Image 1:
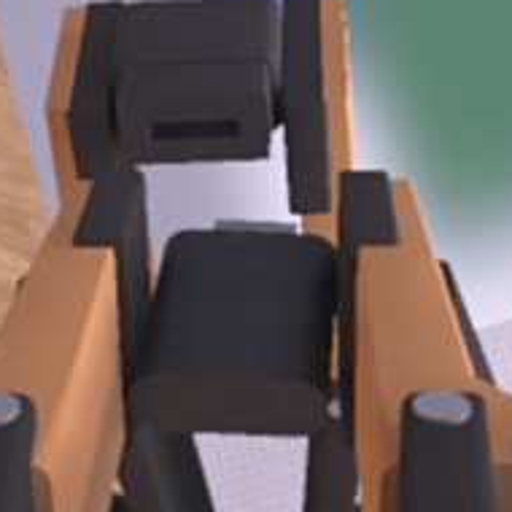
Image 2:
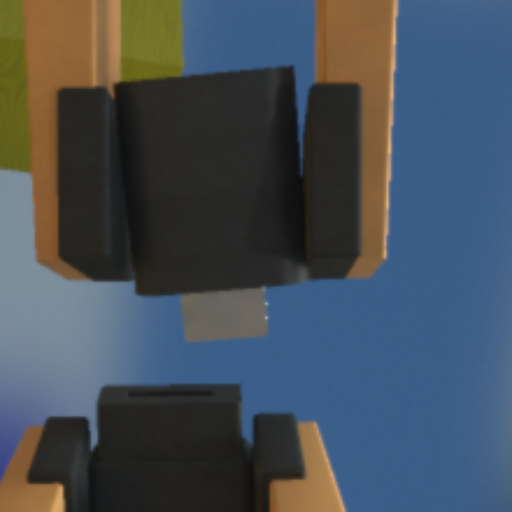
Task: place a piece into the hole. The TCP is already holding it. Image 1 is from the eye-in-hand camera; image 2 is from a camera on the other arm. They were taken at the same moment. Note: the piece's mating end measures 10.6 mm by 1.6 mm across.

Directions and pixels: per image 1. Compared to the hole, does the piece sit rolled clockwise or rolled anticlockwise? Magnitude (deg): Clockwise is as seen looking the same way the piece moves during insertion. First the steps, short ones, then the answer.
Across its tip, its midline runs from [217, 223] to [296, 227]
Matched to the hole, that would run from [217, 225] to [296, 225]
So it's rolled about 2° clockwise
Final answer: clockwise, 2 degrees
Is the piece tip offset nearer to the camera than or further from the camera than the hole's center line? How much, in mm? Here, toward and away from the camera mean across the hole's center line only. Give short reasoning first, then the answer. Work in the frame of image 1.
Image 1: tip at [256, 225], hole at [194, 130]
Image 2: tip at [226, 338], hole at [170, 393]
Let g be the gap along the axis, d the offset away from image 1's camera, and s the offset to the right in image 1
s ≈ 8.8 mm
In image 1 it looks 11.2 mm out along the axis: 0.56 g + 0.83 d - 0.04 s = 11.2
In image 2 it looks 6.9 mm out along the axis: 0.97 g - 0.24 d - 0.04 s = 6.9
Solving: g = 9.4 mm, d = 7.6 mm
Final answer: further, 7.6 mm
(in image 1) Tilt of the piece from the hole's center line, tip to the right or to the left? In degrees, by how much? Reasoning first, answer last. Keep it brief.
Tip at [256, 225]
30 mm back along its center line: [230, 392]
If it were straight, that would be at [251, 392]
The difference has a component of 20.3 px to the left
At about 9.11 px/mm, that's 20.3 / 9.11 = 2.2 mm
Its back end leans asin(2.2 / 30) = 4° that way, so its tip points to the right
Final answer: right, 4 degrees
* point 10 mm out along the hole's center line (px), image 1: [189, 175]
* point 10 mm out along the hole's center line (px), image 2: [168, 320]
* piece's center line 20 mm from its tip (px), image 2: [212, 177]
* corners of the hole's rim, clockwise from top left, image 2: [127, 391], [213, 390], [213, 395], [126, 396]
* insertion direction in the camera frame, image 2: [0.02, 0.96, 0.28]
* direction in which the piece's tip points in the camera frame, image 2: [0.09, 0.96, 0.28]
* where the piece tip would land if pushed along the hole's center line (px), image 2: [227, 409]
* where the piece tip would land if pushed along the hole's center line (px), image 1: [258, 182]
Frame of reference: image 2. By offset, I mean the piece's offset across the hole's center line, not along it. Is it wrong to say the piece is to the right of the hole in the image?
No
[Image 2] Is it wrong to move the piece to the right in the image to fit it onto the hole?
Yes
